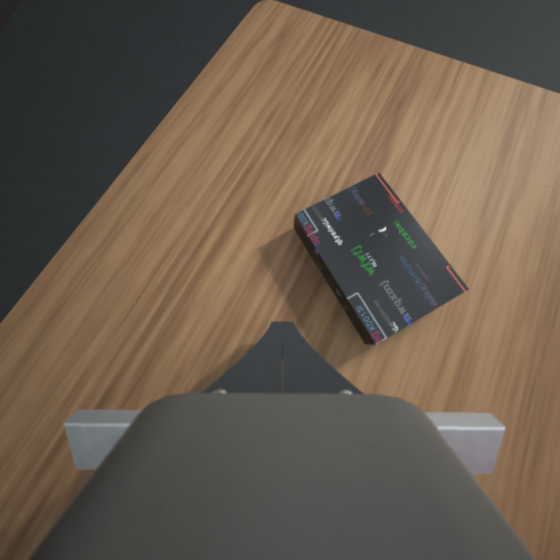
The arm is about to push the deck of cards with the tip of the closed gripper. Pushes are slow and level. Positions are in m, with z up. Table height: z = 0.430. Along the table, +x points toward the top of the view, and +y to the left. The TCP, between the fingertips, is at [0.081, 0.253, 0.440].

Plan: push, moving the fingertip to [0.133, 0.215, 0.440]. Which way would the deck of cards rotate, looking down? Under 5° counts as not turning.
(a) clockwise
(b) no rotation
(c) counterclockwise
a
